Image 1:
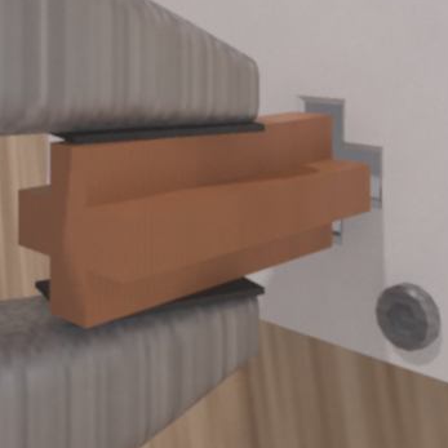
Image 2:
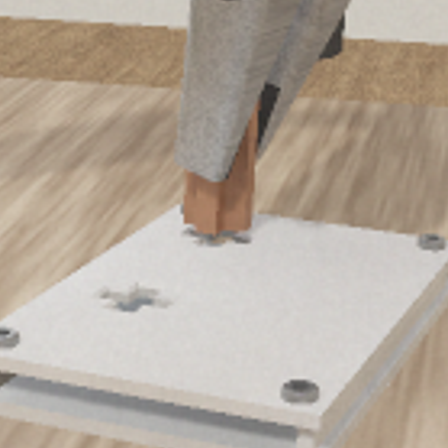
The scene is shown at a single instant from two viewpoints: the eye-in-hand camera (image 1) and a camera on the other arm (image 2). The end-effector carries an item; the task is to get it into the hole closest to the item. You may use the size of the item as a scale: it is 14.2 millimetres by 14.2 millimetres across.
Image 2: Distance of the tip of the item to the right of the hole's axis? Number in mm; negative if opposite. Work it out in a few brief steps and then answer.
Tip at (217, 225), hole at (218, 235)
Gap along the axis ≈ 1.9 mm
Pushed straight in, it lands at (217, 233)
Its miss has a component of 1.5 px left
Scale that way ≈ 4.56 px/mm
Offset = 1.5 / 4.56 = 0.3 mm
So: -0.3
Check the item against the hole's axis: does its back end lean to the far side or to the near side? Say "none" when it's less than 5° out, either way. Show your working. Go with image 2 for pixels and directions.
If it were straight, the item would be seen about 72° from end-on
It's seen about 74° from end-on
Its back end leans 74 - 72 = 2° to the far side, so its tip points to the near side
So: none
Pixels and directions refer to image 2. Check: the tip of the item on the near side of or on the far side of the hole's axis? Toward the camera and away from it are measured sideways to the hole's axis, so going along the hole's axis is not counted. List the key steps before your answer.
Image 2: tip at (217, 225), hole at (218, 235)
Image 1: tip at (313, 177), hole at (318, 168)
Let g be the gap along the axis, d the offset away from image 2's camera, and s the offset to the right in image 2
s ≈ -0.3 mm
In image 2 it looks 2.1 mm out along the axis: 0.95 g + 0.31 d = 2.1
In image 1 it looks 0.9 mm across the axis (down is positive): 0.99 d + 0.12 s = 0.9
Solving: g = 1.9 mm, d = 0.9 mm
So: far side
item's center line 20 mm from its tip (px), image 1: (186, 206)
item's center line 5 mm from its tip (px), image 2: (218, 203)
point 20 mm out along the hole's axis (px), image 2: (220, 145)
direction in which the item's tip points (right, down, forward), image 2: [-0.06, 0.95, 0.31]
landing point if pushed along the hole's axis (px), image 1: (323, 176)
